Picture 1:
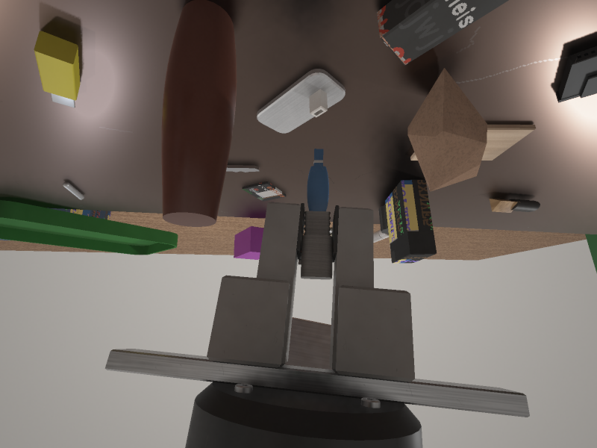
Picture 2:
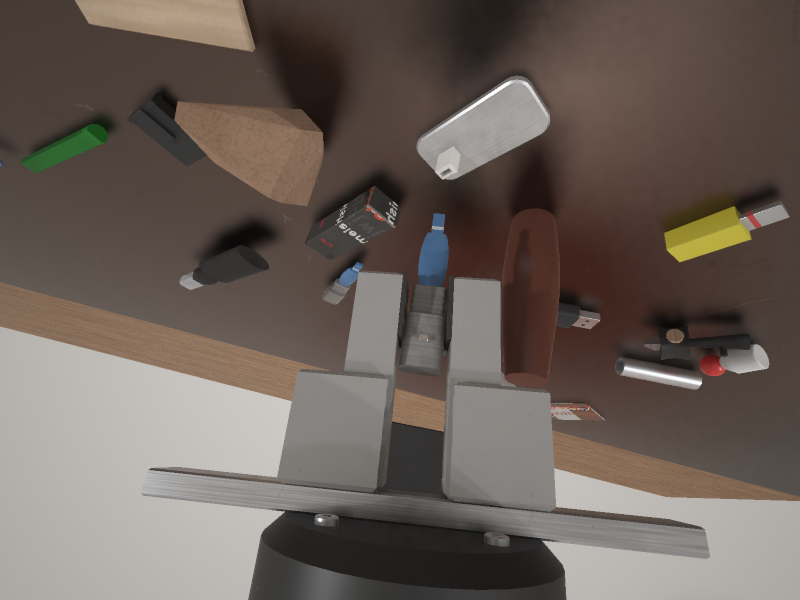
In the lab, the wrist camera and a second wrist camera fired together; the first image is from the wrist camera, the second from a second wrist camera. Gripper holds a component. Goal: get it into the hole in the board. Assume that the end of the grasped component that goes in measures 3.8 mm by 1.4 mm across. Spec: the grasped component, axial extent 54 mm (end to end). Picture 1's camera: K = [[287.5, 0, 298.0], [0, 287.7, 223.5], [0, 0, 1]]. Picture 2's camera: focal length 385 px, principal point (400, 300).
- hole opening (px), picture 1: (318, 112)
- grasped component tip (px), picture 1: (318, 149)
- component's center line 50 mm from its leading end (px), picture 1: (316, 268)
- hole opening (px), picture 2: (445, 172)
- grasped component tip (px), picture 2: (439, 215)
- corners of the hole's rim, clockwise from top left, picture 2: (439, 173), (449, 168), (452, 171), (442, 176)
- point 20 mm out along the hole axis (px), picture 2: (437, 215)
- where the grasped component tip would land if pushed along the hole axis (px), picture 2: (447, 174)
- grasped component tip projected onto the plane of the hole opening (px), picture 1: (317, 111)
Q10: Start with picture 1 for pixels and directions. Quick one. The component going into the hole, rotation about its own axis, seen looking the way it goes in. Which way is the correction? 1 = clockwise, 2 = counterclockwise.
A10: 2
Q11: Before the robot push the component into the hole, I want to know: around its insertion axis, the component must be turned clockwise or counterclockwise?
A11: Counterclockwise
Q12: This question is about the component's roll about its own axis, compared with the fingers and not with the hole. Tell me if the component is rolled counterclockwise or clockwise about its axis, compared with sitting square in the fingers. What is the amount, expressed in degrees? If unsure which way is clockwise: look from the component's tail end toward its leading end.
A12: Can't tell exactly from this view: probably between 16.0 degrees clockwise and 13.0 degrees counterclockwise. A closer look or another angle would help.
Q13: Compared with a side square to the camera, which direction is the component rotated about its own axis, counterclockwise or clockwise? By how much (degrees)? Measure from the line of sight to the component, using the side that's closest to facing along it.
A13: Unclear from this view: probably between 15.0 degrees clockwise and 27.0 degrees counterclockwise. I'd look again from closer, or from another side.
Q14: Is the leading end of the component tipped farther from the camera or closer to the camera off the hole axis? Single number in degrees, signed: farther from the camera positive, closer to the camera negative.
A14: 1.6
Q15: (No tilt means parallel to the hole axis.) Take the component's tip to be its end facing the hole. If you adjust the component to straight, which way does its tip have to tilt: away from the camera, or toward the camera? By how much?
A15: Toward the camera, 1.6 degrees
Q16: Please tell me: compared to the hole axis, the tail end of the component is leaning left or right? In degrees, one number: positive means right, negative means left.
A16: -3.0
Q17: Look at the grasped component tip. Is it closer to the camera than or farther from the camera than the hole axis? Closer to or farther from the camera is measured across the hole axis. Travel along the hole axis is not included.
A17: closer
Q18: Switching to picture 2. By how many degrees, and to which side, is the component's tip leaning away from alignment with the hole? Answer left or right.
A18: 3.1 degrees, left
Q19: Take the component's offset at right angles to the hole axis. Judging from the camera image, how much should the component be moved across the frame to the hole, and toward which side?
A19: 0.7 mm toward the left
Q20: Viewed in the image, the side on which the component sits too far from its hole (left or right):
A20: Right
